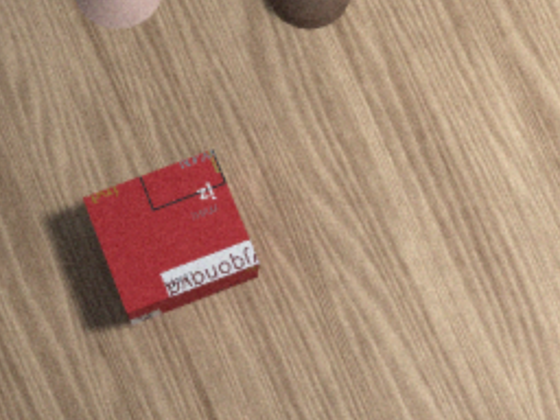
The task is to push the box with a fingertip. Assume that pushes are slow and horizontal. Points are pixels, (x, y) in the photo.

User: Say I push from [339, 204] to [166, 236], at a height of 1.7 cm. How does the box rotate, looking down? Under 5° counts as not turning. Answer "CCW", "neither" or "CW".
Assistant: neither
